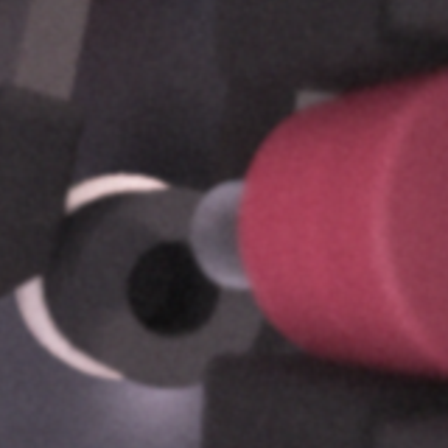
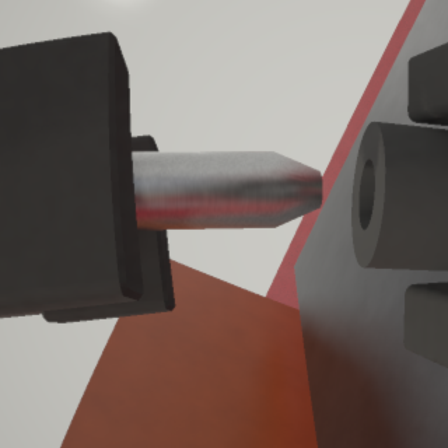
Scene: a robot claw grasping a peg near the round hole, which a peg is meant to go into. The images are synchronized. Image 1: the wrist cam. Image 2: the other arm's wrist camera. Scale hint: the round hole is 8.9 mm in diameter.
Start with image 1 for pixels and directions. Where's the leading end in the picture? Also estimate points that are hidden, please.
(213, 236)
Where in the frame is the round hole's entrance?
(174, 289)
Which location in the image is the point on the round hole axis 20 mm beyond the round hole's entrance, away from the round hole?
(257, 308)
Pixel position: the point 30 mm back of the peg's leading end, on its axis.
(421, 225)
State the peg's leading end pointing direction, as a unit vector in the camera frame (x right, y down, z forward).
[-0.32, 0.01, 0.95]
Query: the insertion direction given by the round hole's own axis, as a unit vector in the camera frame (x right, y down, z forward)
[-0.23, -0.04, 0.97]
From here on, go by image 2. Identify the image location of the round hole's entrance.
(366, 194)
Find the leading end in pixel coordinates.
(319, 189)
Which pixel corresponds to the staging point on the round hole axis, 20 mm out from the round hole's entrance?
(204, 183)
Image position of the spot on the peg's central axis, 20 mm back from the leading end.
(141, 191)
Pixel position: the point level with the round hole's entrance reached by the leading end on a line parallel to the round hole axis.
(376, 193)
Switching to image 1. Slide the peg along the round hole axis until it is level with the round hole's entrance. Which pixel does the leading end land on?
(187, 234)
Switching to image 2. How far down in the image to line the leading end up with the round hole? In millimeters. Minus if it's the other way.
0.2
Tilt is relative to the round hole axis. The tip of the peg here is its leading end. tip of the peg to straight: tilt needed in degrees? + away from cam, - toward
-4°
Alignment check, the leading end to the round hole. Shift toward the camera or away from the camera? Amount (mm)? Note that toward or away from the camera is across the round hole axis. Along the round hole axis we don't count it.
away, 5.1 mm
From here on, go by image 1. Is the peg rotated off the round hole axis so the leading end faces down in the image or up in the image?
down
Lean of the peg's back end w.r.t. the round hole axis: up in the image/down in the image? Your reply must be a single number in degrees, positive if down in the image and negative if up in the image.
-3
